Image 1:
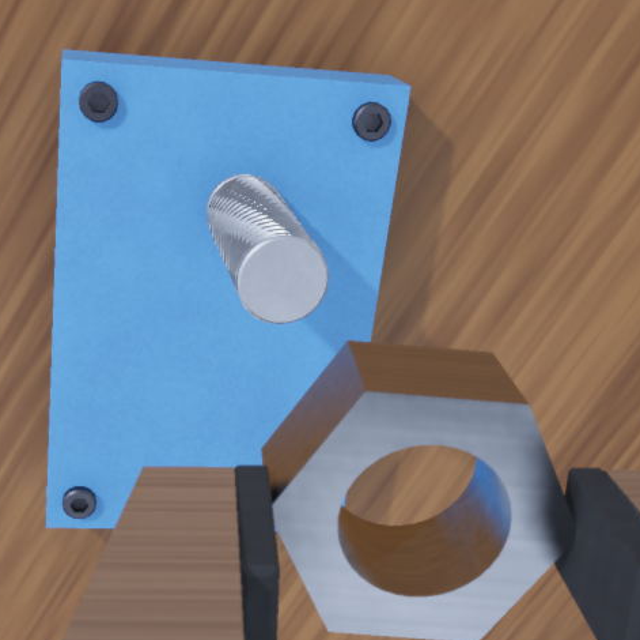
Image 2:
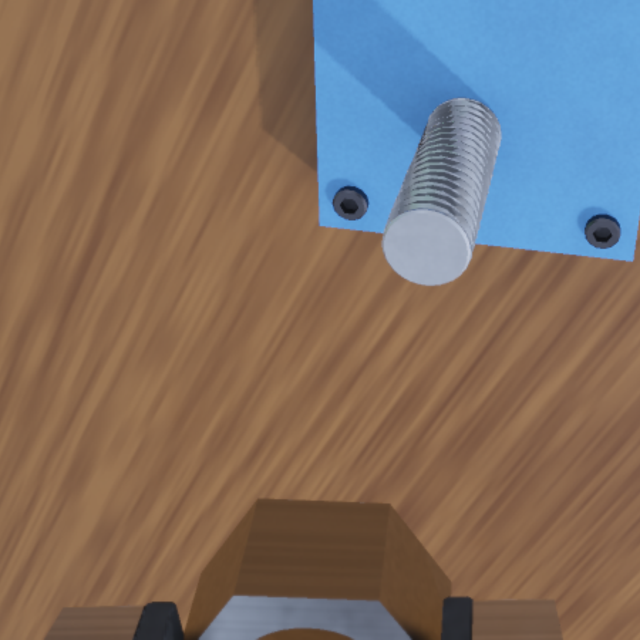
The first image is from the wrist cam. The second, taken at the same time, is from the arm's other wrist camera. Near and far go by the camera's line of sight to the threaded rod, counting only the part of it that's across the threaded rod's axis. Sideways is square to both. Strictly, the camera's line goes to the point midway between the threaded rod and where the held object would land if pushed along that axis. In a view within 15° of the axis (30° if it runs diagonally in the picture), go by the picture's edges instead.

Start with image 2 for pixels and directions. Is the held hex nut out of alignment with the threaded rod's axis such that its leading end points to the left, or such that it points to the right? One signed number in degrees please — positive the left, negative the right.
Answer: 7

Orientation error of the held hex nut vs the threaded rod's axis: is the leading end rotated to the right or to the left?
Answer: Left

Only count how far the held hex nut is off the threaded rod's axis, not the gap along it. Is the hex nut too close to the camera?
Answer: No.

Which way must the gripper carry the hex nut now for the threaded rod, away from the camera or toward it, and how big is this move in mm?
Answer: Toward the camera, 2 mm.
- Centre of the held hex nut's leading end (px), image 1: (399, 458)
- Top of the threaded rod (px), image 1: (283, 281)
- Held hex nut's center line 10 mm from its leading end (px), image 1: (423, 521)
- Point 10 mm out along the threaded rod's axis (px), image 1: (299, 308)
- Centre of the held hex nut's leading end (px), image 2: (327, 574)
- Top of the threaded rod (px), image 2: (425, 249)
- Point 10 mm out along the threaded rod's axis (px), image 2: (411, 294)
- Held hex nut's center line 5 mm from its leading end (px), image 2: (319, 622)
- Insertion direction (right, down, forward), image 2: [0.11, -0.50, 0.86]
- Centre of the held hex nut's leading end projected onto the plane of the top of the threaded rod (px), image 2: (426, 263)
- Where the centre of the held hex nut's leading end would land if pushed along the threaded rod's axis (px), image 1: (284, 264)
